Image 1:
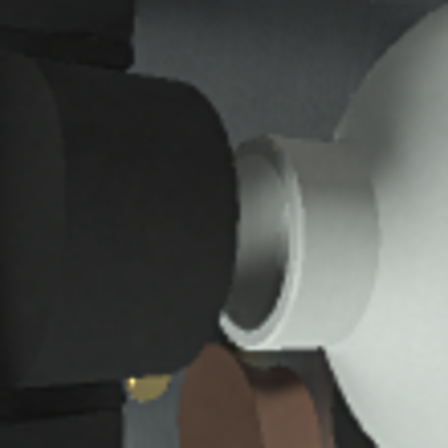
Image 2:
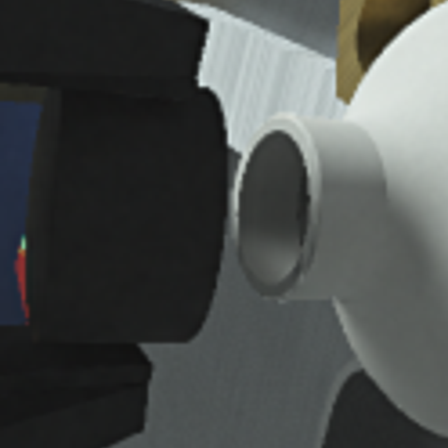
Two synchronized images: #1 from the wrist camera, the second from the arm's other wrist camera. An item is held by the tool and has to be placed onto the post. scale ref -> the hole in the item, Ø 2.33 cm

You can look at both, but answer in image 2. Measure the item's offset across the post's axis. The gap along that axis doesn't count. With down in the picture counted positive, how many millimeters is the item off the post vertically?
1.1 mm

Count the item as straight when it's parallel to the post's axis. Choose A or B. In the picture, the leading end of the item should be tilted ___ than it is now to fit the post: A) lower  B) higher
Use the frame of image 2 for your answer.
B

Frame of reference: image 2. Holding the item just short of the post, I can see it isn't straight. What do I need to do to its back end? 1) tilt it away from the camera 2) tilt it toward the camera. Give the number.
2
